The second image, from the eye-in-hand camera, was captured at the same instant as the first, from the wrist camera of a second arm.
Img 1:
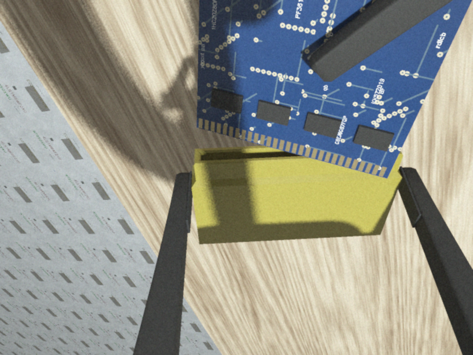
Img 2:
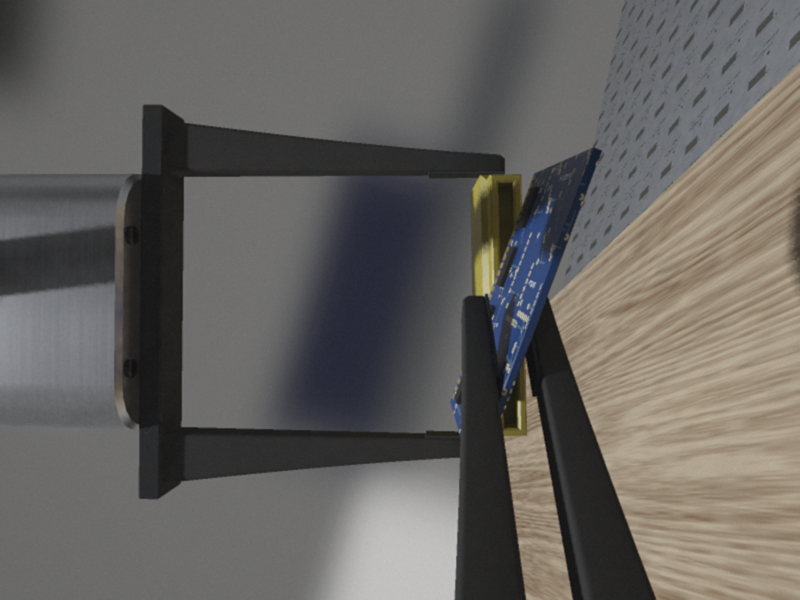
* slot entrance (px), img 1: [297, 151]
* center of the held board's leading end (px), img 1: [288, 150]
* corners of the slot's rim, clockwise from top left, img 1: [200, 151], [391, 143], [395, 150], [200, 159]
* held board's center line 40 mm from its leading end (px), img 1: [318, 20]
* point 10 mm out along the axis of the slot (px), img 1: [300, 125]
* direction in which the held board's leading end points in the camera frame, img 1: [-0.08, 0.72, 0.69]
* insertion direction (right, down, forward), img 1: [0.02, 0.71, 0.70]
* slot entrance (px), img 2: [508, 305]
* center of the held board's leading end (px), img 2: [494, 290]
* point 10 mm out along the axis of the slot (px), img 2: [514, 305]
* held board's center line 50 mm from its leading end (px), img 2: [534, 315]
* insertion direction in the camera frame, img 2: [0.01, 0.00, 1.00]
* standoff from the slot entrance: 3.7 mm
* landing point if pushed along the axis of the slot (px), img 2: [492, 290]
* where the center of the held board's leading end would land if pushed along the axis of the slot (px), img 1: [287, 160]
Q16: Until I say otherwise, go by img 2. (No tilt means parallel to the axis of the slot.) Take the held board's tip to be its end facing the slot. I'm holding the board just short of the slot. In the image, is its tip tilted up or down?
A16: Up
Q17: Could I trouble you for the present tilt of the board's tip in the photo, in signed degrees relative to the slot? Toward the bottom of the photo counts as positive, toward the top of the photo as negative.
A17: -6°
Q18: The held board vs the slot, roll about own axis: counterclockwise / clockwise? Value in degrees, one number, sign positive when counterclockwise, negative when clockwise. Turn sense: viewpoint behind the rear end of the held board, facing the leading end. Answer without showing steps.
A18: -21
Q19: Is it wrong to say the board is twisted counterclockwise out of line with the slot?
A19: Yes
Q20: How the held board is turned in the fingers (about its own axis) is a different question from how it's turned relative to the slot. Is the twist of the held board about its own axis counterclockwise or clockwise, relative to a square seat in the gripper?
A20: clockwise
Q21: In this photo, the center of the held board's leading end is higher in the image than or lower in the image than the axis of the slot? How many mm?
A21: higher, 3.6 mm
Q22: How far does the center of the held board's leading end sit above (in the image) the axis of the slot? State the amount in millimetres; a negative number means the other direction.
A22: 3.6
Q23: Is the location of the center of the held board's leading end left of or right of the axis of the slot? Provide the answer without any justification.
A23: left
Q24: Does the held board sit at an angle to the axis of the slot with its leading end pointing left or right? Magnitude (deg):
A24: left, 1°
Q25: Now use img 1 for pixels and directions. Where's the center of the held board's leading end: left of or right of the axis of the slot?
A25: left
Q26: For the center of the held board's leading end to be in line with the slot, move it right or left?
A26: right
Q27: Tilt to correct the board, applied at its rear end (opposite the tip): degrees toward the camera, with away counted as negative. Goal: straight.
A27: 2°
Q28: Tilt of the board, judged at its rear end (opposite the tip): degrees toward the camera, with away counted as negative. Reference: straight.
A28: -2°
